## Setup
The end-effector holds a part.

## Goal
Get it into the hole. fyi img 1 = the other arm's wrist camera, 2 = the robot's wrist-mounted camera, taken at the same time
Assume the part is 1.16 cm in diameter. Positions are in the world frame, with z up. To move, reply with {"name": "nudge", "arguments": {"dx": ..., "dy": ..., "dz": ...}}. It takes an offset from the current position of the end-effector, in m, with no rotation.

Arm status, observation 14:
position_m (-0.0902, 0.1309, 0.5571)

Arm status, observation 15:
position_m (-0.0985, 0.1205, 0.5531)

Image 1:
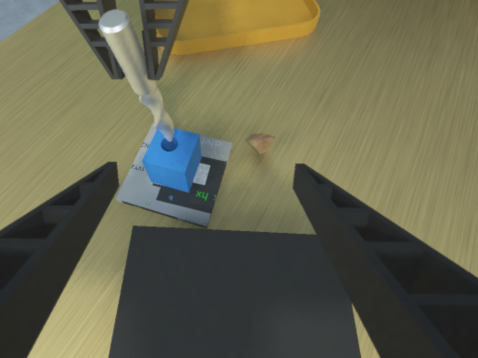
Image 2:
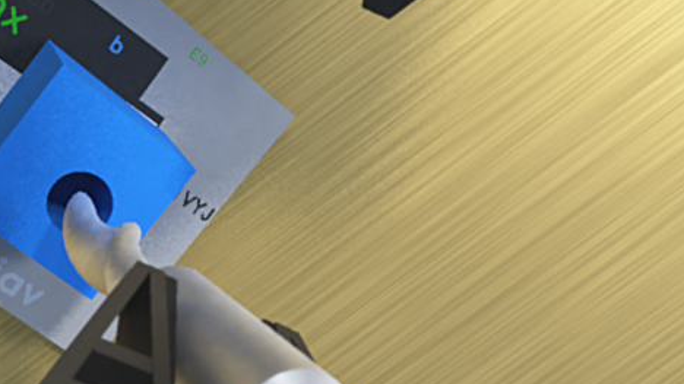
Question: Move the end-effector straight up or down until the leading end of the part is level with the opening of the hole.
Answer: {"name": "nudge", "arguments": {"dx": 0.0000, "dy": 0.0000, "dz": -0.0101}}
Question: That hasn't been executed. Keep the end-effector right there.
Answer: {"name": "nudge", "arguments": {"dx": 0.0000, "dy": 0.0000, "dz": 0.0000}}
